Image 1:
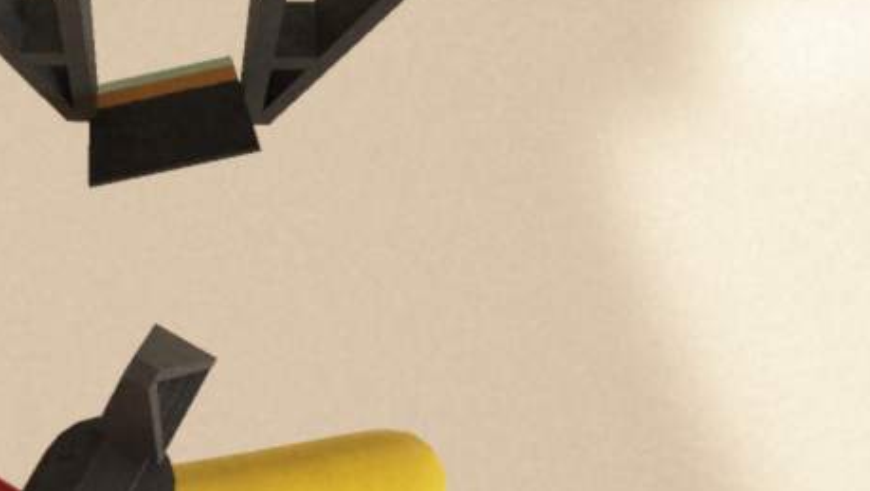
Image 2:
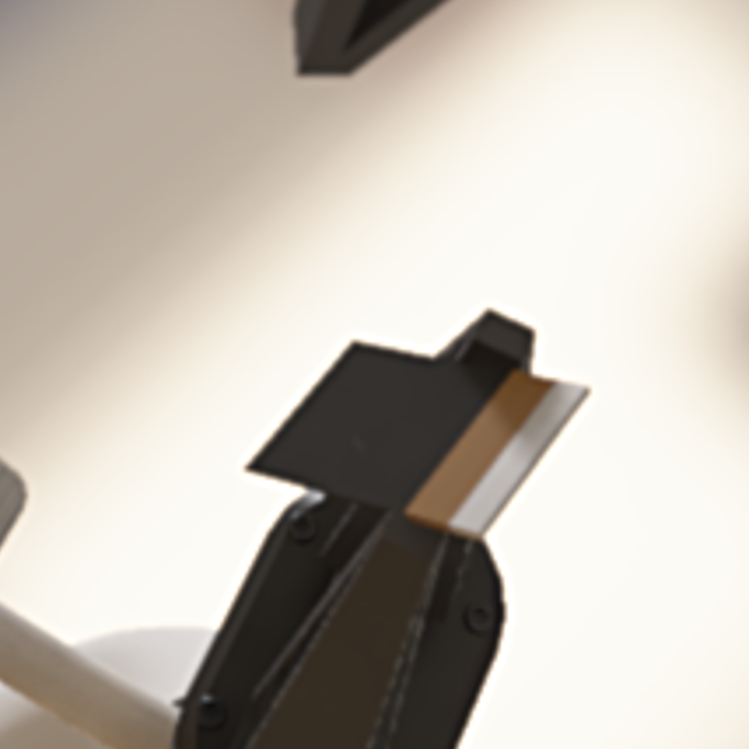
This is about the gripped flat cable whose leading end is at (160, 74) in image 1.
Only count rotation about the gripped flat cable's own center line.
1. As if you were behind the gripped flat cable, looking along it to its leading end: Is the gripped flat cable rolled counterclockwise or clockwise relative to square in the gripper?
counterclockwise
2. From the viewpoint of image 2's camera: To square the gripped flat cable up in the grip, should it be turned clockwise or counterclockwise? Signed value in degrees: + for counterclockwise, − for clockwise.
13
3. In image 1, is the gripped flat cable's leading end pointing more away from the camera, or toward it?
away
